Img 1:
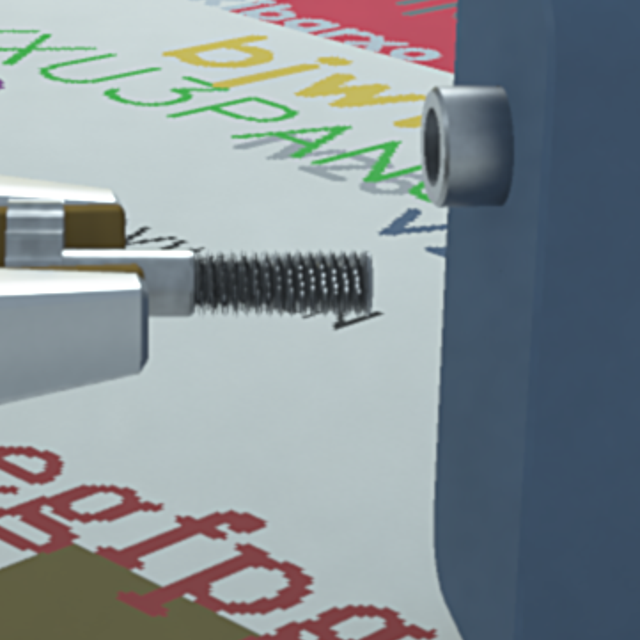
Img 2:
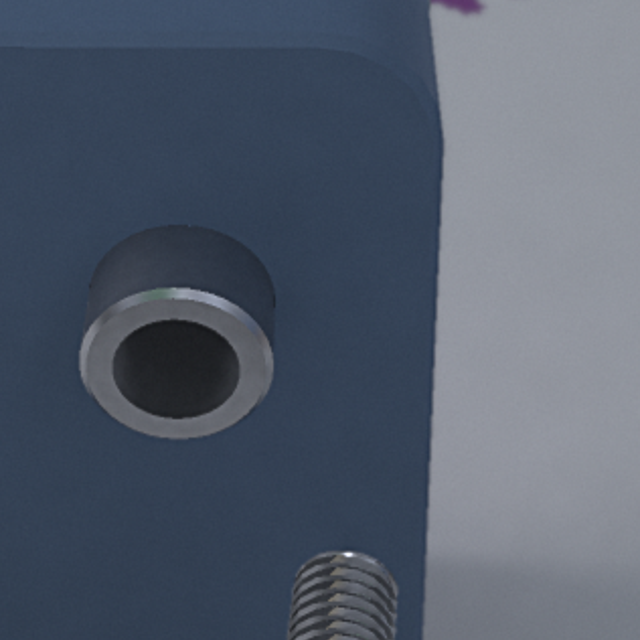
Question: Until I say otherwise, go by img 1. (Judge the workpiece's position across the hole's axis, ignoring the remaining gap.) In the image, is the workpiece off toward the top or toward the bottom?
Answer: Bottom
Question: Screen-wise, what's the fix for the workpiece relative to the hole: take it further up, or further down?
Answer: Take it further up on the screen.
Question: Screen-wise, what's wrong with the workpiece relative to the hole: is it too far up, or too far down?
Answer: It's too far down on the screen.
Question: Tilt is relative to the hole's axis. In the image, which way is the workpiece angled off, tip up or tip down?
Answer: Tip down
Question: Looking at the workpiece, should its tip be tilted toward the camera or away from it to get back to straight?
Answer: away
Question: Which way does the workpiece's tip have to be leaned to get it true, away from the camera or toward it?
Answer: Away
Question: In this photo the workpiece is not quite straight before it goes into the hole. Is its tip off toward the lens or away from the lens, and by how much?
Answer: Toward the lens, 5°
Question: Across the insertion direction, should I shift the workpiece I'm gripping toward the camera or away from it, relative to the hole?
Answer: I should shift it away from the camera.
